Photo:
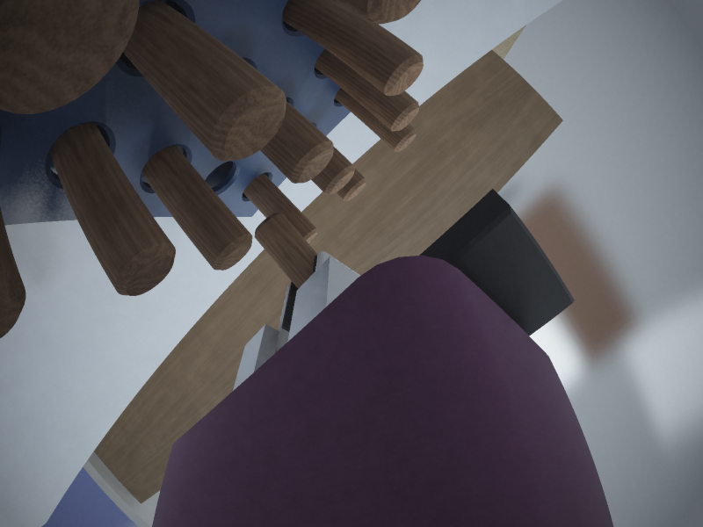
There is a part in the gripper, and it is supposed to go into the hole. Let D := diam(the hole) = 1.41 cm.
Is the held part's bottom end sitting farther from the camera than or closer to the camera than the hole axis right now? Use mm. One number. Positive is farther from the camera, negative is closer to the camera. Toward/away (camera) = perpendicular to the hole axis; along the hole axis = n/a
2.4
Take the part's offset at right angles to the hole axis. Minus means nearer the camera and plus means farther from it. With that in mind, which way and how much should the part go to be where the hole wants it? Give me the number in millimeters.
-2.4 mm
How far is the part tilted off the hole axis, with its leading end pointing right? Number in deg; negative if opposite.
2
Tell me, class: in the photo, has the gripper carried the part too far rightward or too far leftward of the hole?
It has carried it too far rightward.
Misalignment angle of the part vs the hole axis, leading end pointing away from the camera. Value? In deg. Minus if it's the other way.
-4
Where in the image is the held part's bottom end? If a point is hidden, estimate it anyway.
(266, 222)
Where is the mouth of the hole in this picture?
(221, 179)
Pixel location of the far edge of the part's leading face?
(268, 225)
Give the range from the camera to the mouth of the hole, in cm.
10.5 cm
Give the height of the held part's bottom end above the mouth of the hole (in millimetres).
21.5 mm
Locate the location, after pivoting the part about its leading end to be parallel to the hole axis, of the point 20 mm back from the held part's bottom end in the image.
(308, 268)
